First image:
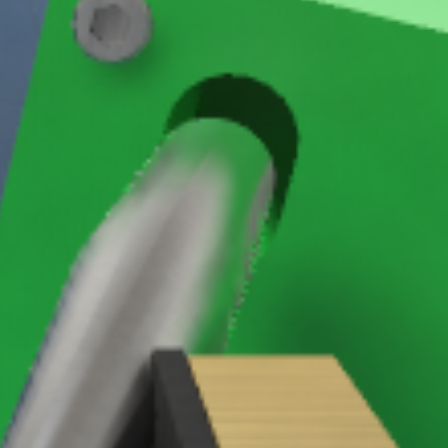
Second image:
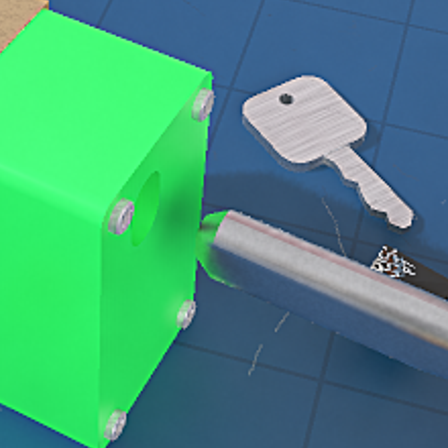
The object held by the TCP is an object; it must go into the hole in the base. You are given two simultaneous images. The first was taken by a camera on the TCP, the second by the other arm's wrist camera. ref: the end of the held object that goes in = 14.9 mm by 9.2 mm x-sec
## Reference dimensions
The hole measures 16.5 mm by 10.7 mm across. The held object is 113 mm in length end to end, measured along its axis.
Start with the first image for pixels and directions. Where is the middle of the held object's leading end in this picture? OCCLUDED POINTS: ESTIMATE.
(207, 207)

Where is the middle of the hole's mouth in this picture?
(221, 175)

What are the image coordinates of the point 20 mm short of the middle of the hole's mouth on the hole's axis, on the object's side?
(197, 220)

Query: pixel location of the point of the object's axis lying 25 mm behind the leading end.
(170, 277)

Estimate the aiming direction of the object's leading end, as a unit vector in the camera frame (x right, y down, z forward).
[0.21, -0.20, 0.96]

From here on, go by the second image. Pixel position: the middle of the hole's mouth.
(145, 209)

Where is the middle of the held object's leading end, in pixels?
(201, 235)

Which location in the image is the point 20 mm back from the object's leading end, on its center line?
(302, 278)

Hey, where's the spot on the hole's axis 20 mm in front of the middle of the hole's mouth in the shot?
(244, 251)

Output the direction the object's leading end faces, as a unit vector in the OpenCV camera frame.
[-0.89, -0.34, 0.31]

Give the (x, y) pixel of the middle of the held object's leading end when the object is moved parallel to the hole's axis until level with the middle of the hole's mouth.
(145, 211)

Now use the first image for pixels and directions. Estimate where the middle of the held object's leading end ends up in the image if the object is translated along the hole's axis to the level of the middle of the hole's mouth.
(220, 183)
